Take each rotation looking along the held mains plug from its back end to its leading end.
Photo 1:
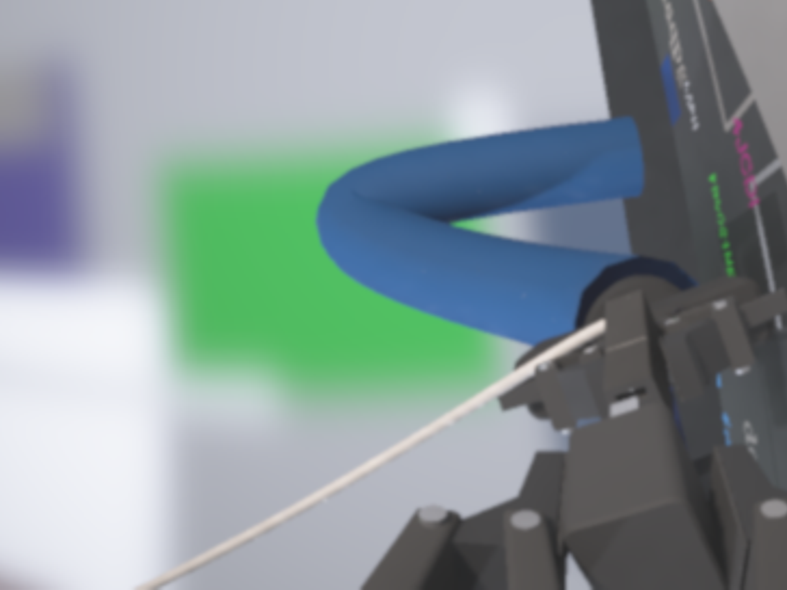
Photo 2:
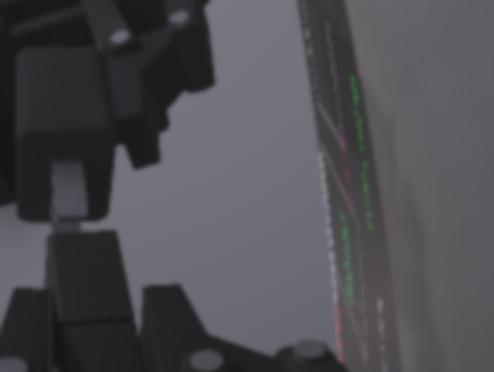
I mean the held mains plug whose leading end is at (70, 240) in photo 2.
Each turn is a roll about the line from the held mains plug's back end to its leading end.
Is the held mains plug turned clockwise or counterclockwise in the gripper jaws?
counterclockwise
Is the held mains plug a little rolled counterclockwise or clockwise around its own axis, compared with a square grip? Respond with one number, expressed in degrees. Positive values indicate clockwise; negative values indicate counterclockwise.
-21
